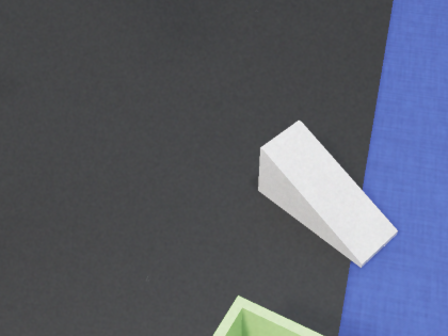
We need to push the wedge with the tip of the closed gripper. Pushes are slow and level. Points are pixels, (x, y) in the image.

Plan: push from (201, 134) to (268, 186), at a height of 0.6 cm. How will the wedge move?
It slides, and turns counterclockwise by about 10° (seen from above).
